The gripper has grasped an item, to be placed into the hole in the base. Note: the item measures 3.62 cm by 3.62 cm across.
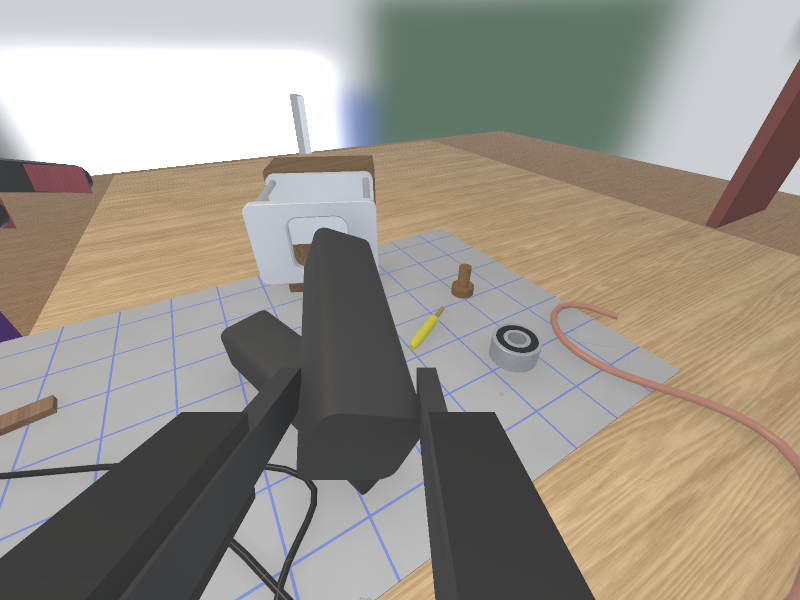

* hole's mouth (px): [319, 245]
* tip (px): [337, 258]
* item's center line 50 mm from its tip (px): [342, 303]
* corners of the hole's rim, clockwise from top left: [284, 219], [345, 216], [351, 268], [296, 271]
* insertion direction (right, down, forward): [-0.10, -0.58, 0.81]
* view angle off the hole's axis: 27.1°
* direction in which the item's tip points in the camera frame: [-0.21, -0.58, 0.79]
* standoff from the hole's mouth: 11.7 mm
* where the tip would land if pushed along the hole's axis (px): [338, 250]
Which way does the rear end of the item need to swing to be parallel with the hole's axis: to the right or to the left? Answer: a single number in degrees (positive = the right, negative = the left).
-6.1
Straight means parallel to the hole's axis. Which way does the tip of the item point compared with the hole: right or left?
Left
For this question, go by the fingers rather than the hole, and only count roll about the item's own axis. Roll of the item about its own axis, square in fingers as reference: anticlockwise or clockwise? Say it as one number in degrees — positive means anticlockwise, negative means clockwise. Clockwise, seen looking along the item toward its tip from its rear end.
-23.7
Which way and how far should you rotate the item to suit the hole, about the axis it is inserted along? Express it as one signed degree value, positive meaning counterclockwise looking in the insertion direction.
+23.6°
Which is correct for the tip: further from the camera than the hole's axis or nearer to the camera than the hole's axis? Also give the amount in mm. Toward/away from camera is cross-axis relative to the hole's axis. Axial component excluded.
further, 1.2 mm
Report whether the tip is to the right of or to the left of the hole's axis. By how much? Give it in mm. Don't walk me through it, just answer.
right, 12.2 mm
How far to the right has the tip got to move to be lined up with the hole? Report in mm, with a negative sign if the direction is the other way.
-12.2
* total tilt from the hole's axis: 6.2°
